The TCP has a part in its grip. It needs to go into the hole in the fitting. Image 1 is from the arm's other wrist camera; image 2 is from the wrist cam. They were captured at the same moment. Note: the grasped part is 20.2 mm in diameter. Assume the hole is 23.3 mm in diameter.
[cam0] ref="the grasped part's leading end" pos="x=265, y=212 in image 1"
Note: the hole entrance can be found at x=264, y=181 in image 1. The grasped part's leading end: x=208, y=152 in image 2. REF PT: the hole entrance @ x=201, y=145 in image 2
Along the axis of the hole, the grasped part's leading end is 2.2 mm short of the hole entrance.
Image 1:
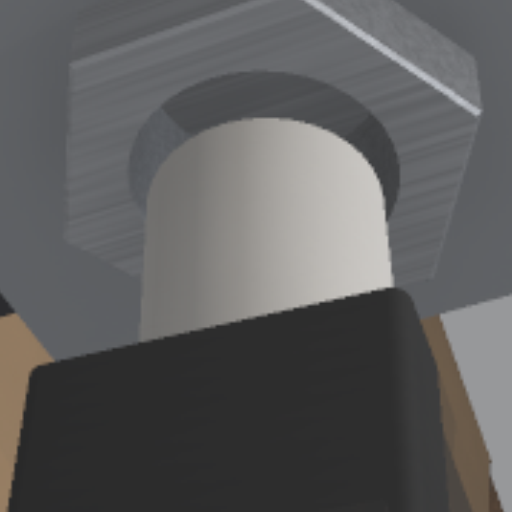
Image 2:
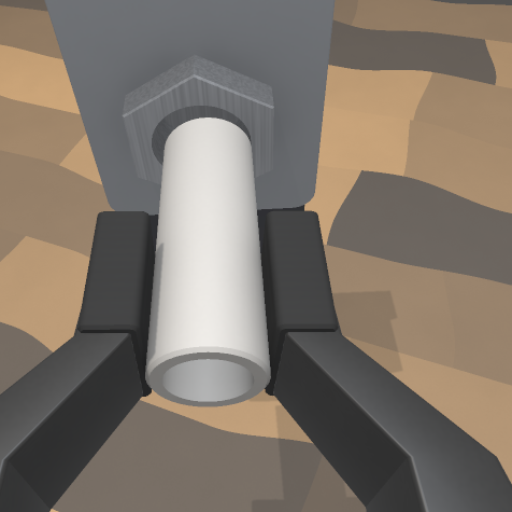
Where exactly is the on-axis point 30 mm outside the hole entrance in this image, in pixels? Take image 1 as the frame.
x=257, y=457

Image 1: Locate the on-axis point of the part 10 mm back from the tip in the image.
x=267, y=295

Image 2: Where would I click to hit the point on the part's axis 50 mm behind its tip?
x=208, y=348

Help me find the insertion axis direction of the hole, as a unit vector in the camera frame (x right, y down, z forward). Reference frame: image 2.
[-0.01, -0.74, 0.67]

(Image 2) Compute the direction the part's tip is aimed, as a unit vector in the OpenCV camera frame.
[-0.01, -0.72, 0.70]

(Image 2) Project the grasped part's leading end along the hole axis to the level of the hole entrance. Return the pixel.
x=208, y=146

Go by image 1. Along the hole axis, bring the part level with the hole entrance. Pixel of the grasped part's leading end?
x=265, y=195

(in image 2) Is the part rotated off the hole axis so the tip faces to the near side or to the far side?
Far side

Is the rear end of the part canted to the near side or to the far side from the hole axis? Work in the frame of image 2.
Near side

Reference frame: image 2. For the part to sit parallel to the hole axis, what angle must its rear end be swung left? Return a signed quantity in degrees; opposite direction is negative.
0
